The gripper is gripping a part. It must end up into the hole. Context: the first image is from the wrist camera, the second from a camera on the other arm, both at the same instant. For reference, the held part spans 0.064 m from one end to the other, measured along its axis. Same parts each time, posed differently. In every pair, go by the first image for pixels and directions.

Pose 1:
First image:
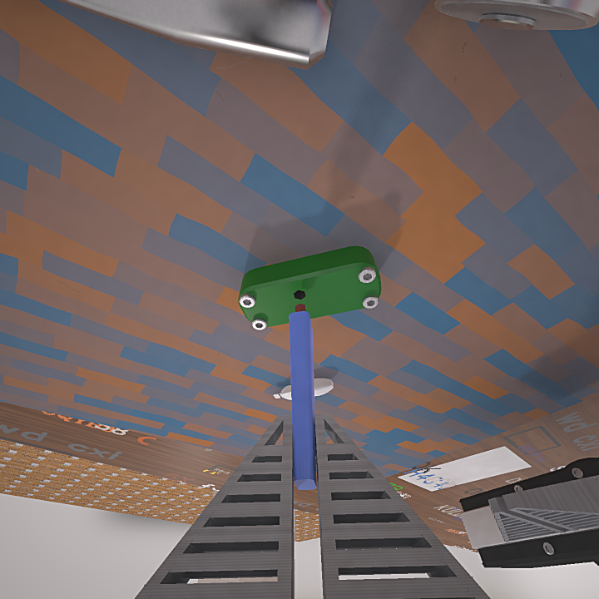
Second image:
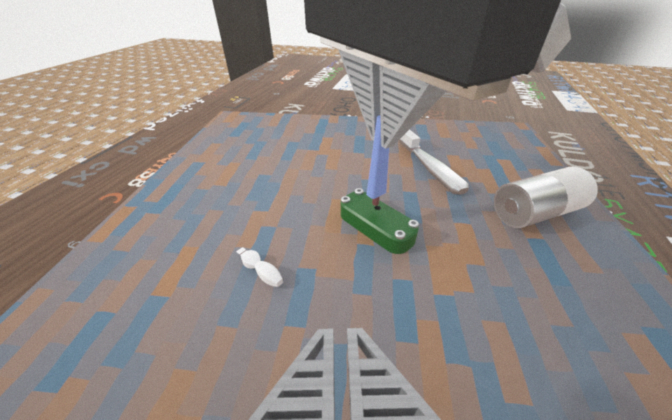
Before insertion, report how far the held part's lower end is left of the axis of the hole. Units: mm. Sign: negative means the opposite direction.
0
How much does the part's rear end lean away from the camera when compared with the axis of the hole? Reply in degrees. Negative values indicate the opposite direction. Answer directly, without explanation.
0.0
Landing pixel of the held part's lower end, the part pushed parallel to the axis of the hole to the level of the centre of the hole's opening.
(300, 299)
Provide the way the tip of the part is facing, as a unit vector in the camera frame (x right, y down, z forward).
[-0.02, -0.66, 0.75]
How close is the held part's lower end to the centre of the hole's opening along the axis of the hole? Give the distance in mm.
5 mm

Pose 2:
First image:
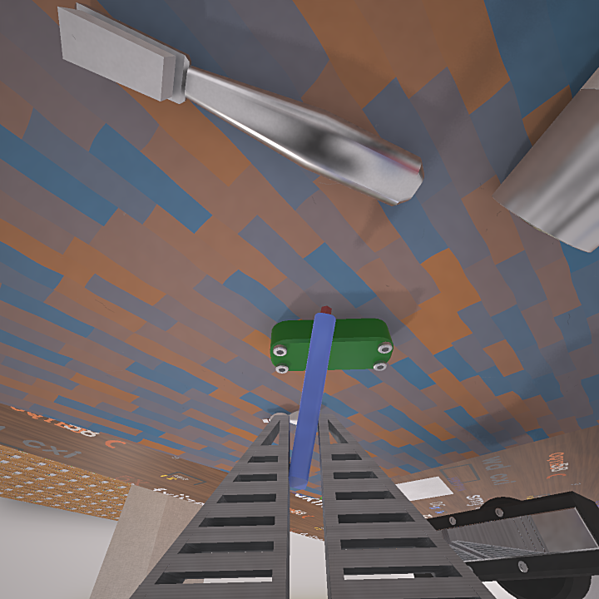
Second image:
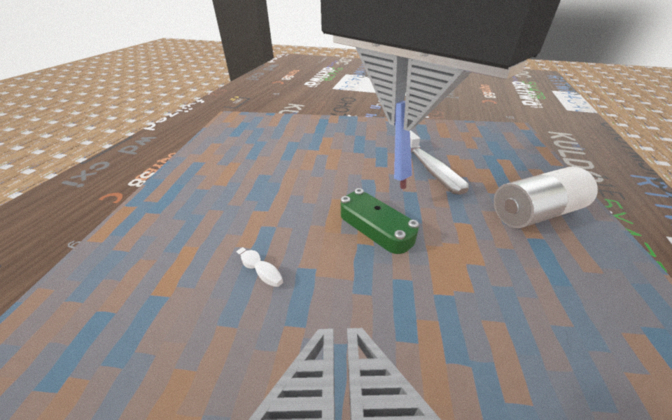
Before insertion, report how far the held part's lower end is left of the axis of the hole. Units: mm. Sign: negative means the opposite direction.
-3
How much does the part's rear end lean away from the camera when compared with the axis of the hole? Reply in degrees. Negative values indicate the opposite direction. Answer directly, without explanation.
-2.5
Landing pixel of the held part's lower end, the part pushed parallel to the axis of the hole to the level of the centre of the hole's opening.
(325, 306)
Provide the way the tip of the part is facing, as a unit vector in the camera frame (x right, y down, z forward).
[0.18, -0.64, 0.74]
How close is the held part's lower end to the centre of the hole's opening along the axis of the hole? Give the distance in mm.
2 mm

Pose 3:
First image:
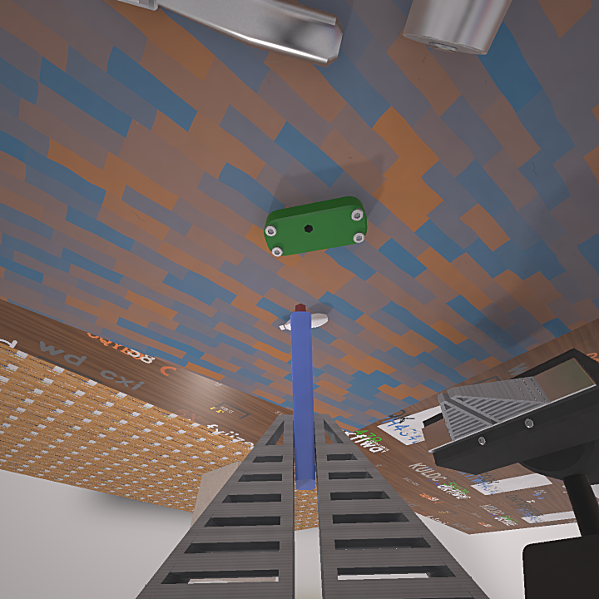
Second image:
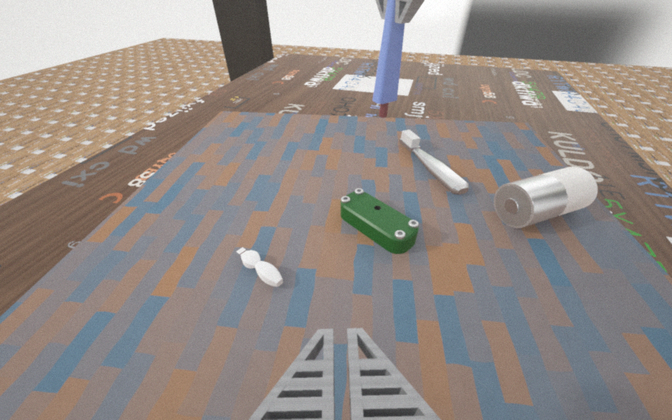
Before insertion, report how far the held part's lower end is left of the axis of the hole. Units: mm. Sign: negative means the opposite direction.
+4
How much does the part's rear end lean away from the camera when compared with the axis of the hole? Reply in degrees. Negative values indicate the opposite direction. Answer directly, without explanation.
-0.5
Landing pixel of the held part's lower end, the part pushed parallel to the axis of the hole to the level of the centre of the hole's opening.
(302, 229)
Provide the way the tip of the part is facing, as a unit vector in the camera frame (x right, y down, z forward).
[-0.02, -0.66, 0.75]
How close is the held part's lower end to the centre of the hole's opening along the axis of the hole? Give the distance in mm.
67 mm
